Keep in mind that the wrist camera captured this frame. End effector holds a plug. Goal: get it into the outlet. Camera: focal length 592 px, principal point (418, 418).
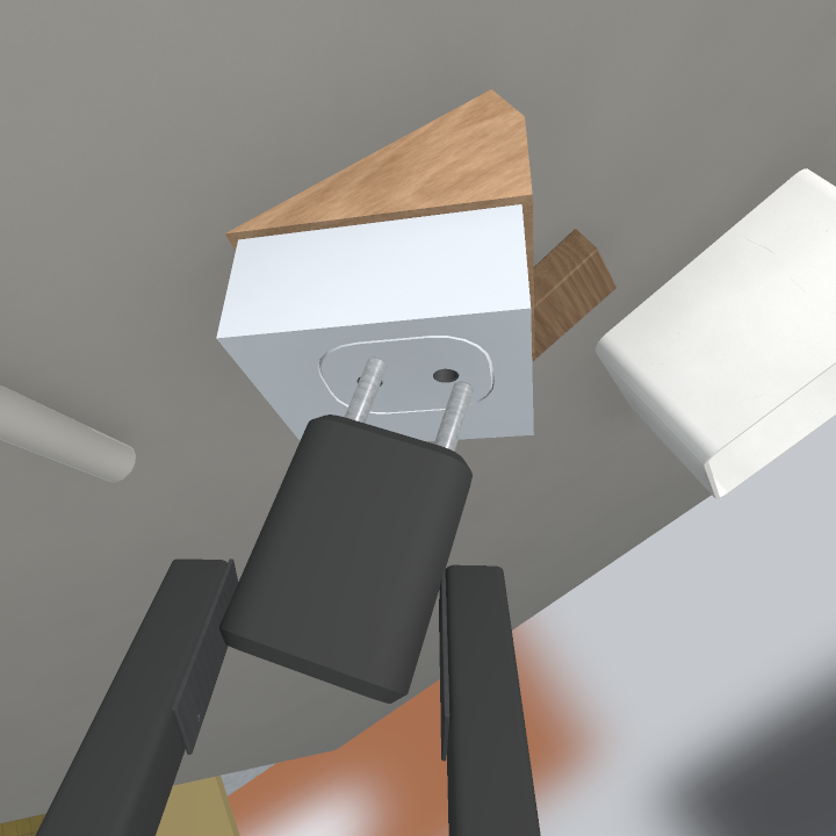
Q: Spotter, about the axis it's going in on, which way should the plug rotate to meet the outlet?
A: Counterclockwise

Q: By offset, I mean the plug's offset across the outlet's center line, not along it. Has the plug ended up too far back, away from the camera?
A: No

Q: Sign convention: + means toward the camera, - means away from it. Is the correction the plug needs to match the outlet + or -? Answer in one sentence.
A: The correction is -.

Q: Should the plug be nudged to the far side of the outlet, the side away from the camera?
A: Yes

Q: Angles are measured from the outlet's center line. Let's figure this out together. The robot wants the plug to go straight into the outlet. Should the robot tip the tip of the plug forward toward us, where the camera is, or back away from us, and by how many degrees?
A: Back away from us, 4.5 degrees.

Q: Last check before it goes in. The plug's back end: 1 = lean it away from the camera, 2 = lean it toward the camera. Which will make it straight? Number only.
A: 2

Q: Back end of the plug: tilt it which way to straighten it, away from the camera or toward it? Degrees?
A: Toward the camera, 4.5°

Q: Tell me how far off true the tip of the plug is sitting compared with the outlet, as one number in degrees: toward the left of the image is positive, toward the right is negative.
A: -16.7°

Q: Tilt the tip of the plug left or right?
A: Left

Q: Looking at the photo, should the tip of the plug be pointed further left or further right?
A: It should be pointed further left.

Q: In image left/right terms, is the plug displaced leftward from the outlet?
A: No
